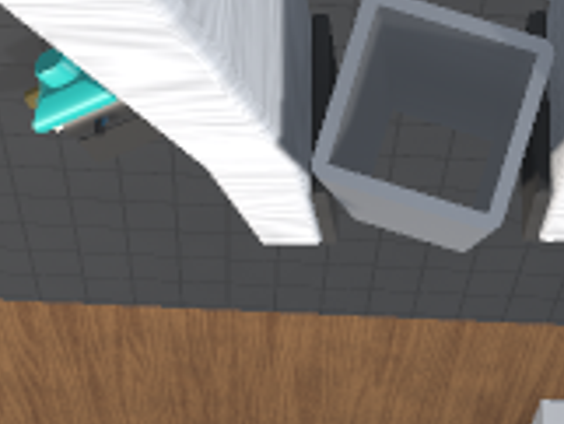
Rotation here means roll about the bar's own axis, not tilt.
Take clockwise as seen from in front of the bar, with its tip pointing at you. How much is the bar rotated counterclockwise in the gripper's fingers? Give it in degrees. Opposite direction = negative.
18

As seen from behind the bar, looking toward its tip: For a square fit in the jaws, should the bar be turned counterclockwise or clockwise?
Counterclockwise

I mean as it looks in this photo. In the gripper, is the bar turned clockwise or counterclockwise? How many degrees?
Clockwise, 18 deg

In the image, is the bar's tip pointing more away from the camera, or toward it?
Away
